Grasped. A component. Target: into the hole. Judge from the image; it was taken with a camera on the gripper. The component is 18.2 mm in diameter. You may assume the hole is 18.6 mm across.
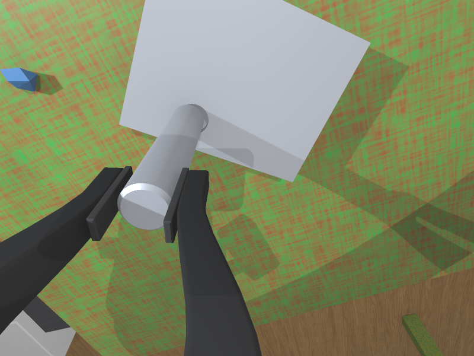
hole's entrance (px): [192, 119]
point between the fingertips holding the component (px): [158, 175]
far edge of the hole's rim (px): [188, 133]
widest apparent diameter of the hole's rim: 32 px
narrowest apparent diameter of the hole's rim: 30 px
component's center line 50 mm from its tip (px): [171, 155]
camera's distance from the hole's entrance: 17.6 cm
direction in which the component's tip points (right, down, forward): [0.01, -0.49, 0.87]
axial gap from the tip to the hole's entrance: 1.1 mm
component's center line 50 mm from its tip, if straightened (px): [177, 155]
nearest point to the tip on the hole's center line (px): [192, 120]
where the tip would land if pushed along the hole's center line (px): [188, 118]
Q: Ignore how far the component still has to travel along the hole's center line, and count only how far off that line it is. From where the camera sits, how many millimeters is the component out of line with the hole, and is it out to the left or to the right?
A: 2.4 mm, to the left
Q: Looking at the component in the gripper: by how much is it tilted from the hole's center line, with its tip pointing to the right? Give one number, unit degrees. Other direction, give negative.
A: 3
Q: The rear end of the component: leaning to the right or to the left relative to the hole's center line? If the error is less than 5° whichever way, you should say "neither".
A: neither
